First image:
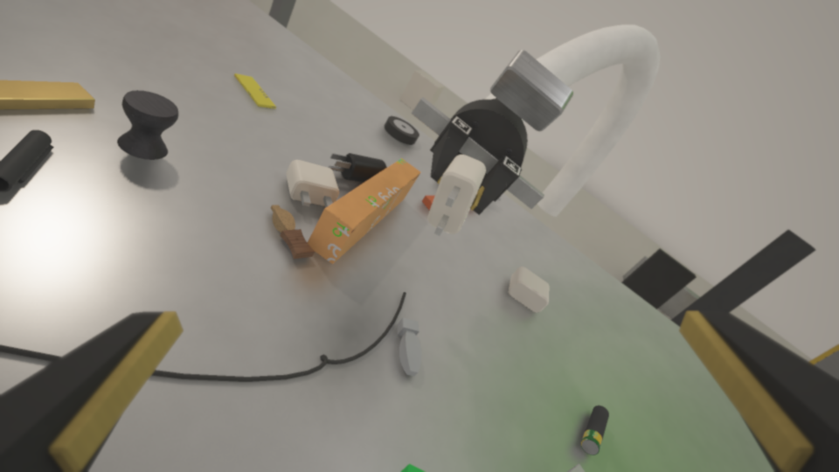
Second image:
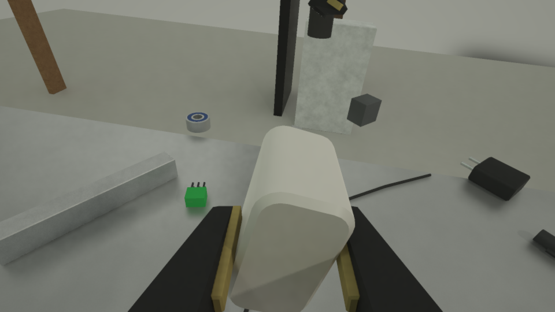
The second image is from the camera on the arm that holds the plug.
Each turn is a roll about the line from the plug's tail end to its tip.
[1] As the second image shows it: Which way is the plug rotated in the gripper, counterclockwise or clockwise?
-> clockwise
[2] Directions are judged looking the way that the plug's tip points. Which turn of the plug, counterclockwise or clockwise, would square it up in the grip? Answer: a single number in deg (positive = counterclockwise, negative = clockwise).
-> 17
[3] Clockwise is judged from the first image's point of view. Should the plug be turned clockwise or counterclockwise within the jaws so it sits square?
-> clockwise
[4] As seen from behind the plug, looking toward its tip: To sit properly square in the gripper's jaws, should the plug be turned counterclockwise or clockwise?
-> counterclockwise
